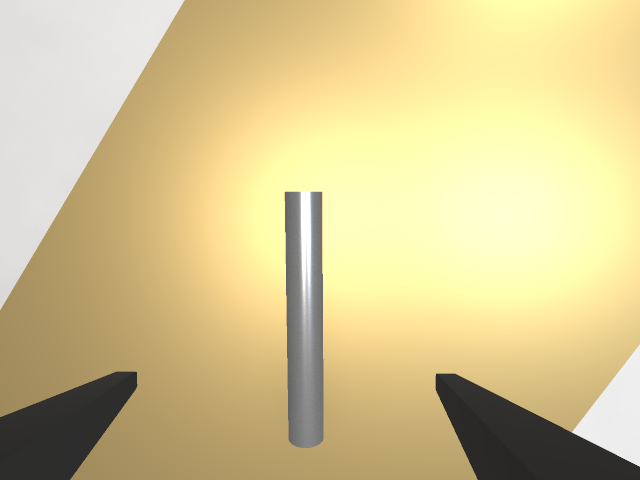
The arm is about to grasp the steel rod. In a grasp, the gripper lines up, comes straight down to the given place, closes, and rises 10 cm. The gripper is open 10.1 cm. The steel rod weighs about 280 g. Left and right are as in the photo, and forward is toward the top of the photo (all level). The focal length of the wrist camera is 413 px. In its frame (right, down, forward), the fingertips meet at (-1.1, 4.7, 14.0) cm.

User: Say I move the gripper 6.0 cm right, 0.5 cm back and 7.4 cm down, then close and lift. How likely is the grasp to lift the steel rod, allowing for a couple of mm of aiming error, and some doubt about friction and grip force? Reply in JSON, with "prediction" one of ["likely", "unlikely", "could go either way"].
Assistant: {"prediction": "unlikely"}

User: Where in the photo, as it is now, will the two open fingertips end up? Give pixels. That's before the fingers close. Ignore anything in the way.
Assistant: (316, 323) and (510, 324)

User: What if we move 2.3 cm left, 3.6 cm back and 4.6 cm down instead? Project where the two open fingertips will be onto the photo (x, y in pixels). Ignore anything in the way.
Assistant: (133, 409) and (353, 410)

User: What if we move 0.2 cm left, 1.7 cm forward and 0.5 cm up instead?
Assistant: (120, 336) and (435, 338)
